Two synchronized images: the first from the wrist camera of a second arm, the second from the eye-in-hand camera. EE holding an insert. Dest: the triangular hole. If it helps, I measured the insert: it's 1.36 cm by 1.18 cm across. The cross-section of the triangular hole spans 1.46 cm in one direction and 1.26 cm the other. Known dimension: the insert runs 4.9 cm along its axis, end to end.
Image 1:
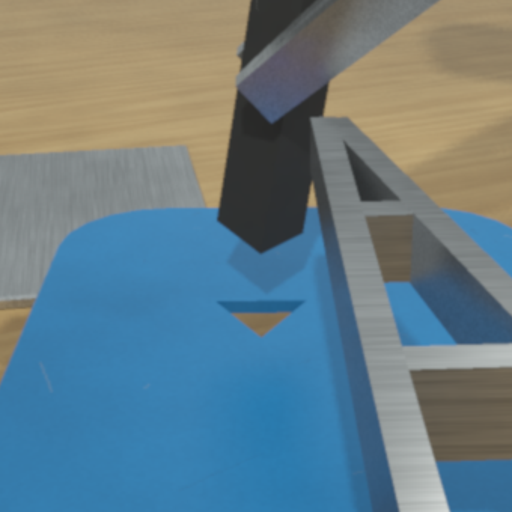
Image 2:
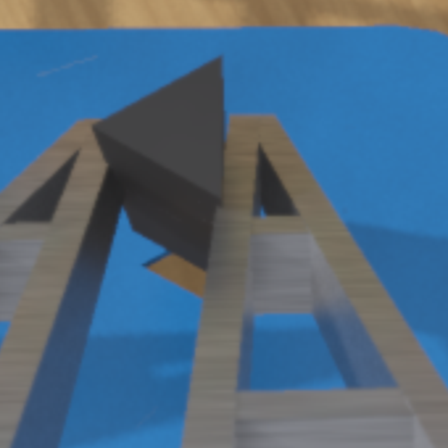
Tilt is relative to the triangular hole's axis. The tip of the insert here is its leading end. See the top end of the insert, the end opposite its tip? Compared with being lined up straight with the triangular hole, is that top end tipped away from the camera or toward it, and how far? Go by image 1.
Away from the camera, 2 degrees.
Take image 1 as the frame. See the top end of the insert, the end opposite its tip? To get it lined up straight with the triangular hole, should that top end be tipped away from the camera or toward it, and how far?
Toward the camera, 2 degrees.
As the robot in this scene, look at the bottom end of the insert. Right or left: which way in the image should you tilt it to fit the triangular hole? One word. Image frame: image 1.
right
